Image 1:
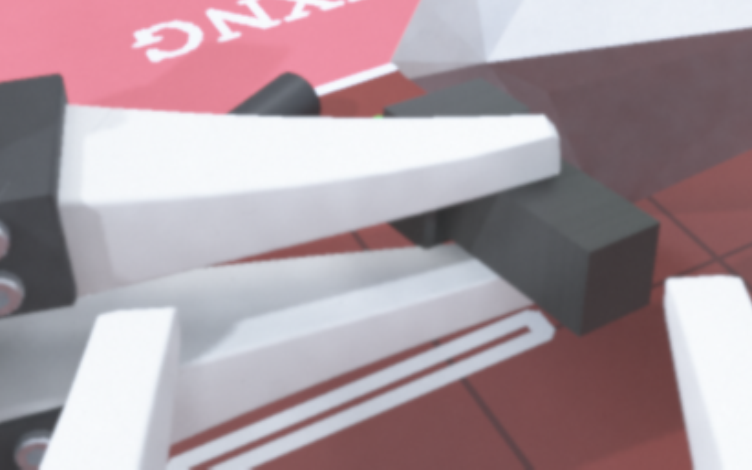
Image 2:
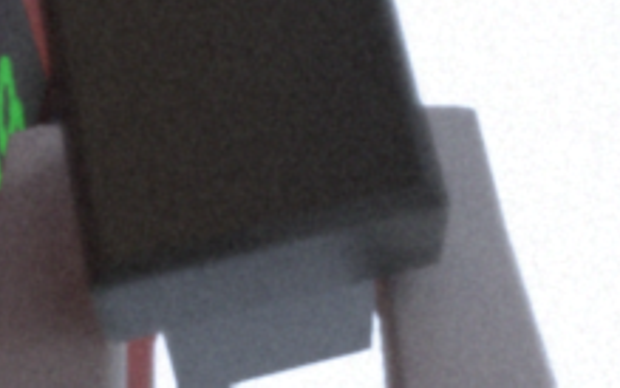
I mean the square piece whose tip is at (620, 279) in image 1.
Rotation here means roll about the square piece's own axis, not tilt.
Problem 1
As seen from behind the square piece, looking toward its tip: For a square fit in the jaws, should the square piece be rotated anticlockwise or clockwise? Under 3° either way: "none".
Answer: Clockwise
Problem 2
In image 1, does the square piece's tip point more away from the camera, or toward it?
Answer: Toward
